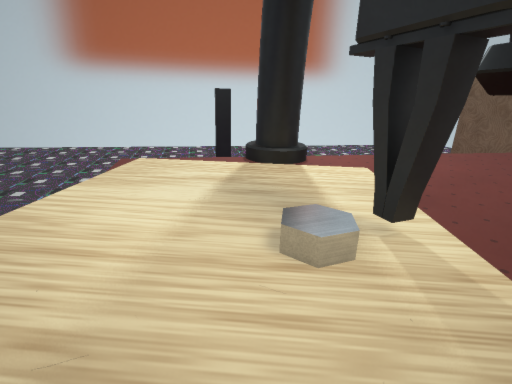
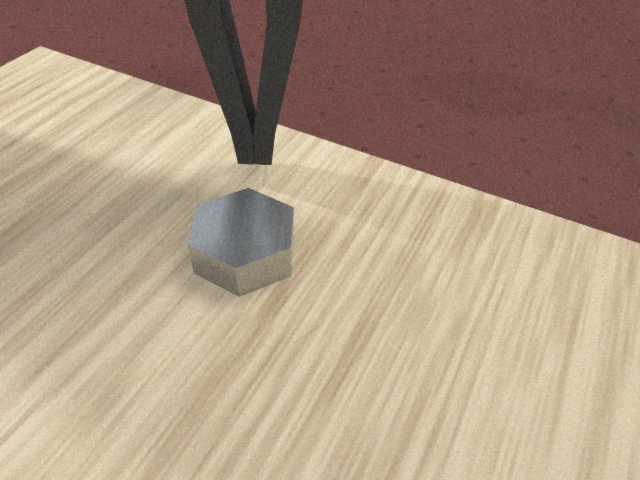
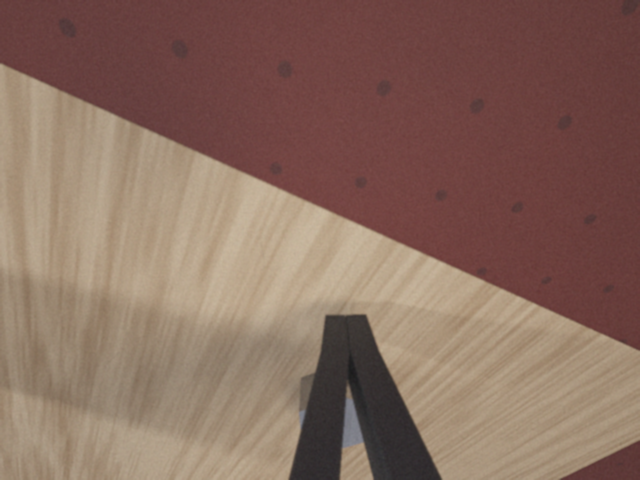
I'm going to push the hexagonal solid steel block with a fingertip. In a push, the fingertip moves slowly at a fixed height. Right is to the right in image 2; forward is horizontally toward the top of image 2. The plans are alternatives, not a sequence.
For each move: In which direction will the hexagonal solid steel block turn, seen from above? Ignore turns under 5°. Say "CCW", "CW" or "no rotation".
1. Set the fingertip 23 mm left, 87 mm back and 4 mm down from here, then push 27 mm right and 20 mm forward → CCW
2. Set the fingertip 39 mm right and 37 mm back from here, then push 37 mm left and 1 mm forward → CCW
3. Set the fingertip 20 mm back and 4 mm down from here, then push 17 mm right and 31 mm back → CW
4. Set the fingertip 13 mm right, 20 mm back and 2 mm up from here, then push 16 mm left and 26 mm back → CCW
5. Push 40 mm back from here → no rotation
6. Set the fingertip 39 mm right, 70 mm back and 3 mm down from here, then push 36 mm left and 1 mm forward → CW
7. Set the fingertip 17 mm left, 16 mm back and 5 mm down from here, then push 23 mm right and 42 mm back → CW
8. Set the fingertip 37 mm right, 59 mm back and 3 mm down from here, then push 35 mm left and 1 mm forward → no rotation
